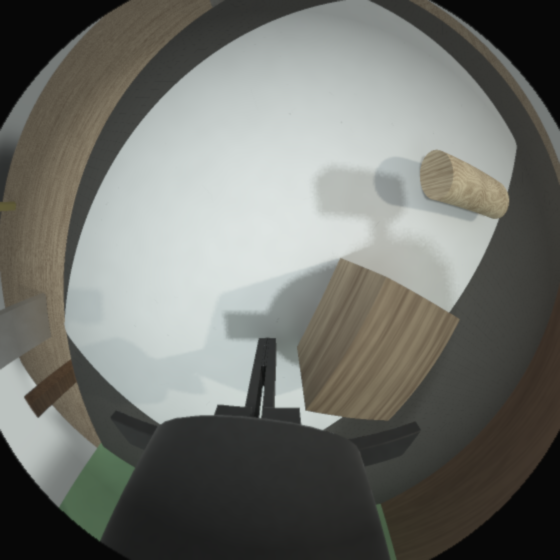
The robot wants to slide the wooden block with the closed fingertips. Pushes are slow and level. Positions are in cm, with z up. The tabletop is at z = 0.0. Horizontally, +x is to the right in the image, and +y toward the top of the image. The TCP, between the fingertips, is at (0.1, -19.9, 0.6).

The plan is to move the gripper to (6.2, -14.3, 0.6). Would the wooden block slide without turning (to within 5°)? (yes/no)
no
